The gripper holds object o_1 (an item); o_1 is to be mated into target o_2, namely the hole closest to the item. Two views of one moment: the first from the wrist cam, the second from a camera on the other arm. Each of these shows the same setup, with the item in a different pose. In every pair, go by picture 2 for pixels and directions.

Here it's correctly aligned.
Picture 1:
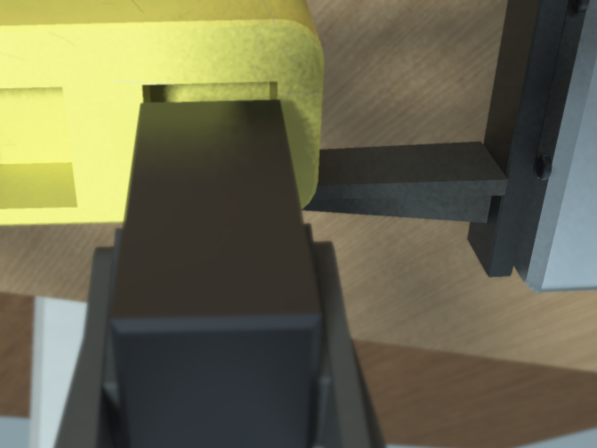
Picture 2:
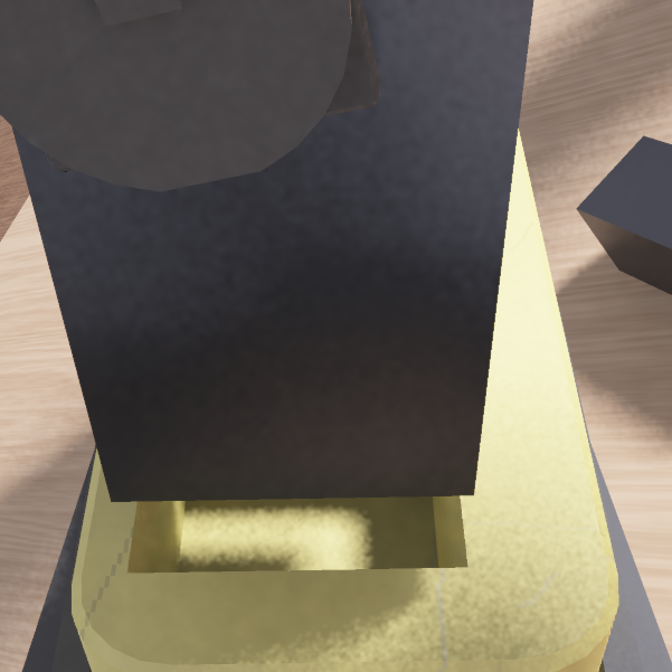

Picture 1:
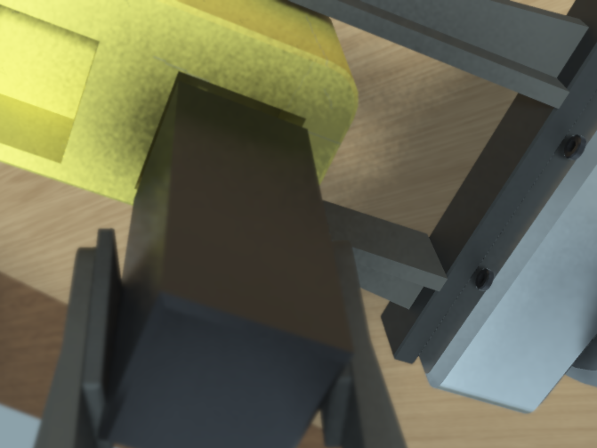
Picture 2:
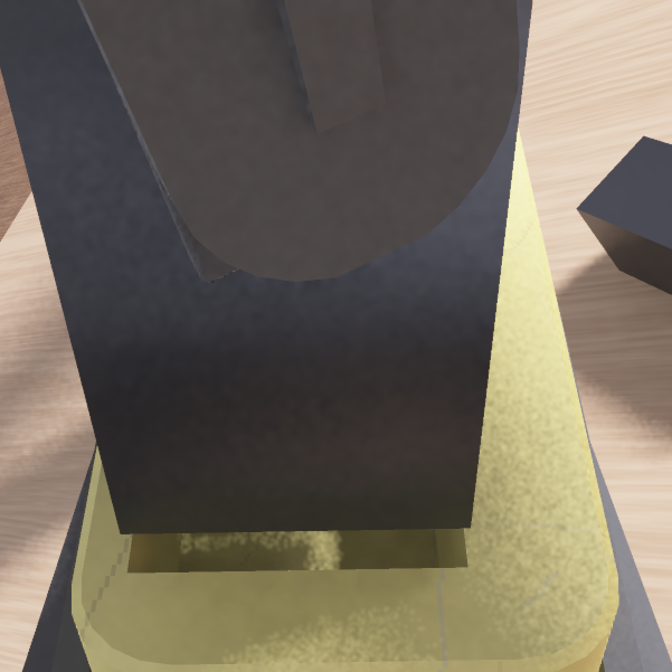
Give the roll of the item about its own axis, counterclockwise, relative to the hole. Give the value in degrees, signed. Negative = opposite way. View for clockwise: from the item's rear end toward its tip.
0
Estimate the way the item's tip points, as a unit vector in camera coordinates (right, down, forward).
[0.02, 0.69, 0.72]

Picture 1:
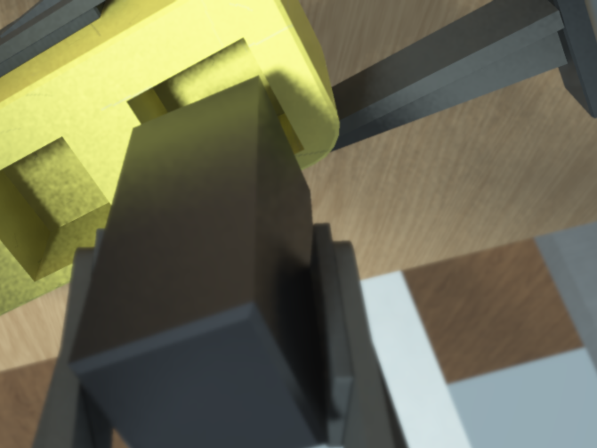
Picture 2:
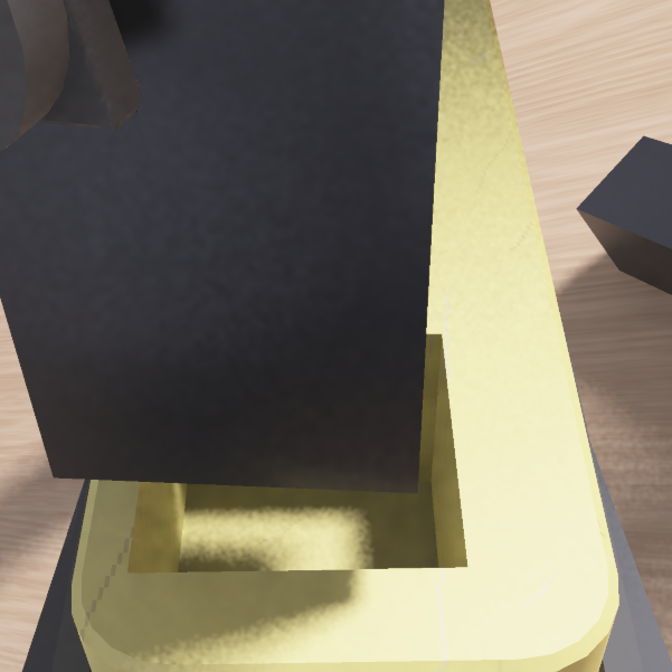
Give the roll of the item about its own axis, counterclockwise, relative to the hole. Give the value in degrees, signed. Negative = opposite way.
-5
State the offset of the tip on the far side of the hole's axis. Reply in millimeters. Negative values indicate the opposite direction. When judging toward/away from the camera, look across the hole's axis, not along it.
0
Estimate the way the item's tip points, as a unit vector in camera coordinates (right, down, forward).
[0.02, 0.71, 0.70]

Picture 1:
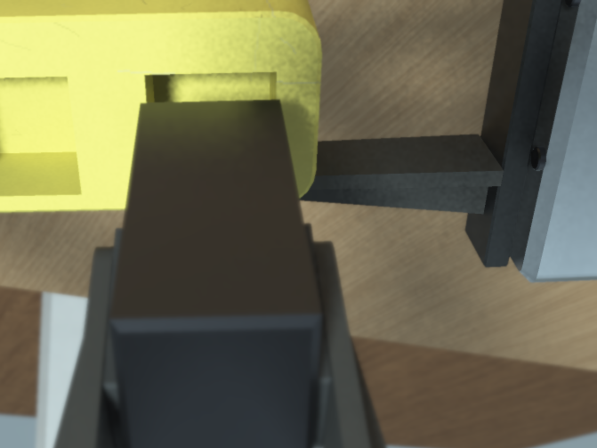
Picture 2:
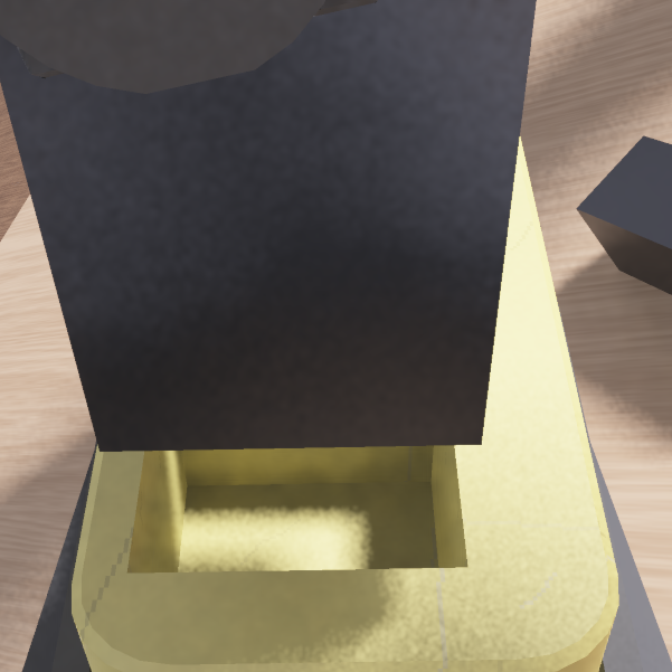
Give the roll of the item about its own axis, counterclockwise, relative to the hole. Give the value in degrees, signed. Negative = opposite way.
0
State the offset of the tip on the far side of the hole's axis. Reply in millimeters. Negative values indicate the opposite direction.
0
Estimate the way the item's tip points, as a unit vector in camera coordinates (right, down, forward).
[0.02, 0.68, 0.73]
